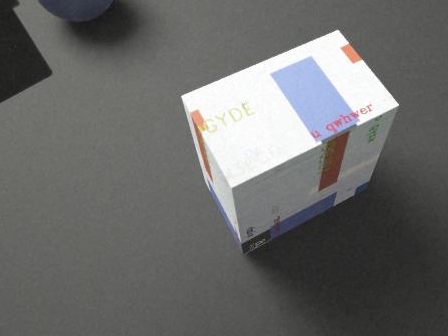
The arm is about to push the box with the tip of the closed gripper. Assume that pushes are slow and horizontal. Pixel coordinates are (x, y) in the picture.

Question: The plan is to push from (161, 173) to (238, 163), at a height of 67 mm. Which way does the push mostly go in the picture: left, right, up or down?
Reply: right

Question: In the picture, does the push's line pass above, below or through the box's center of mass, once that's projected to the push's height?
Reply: Below it

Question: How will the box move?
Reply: It slides, and turns counterclockwise by about 15° (seen from above).
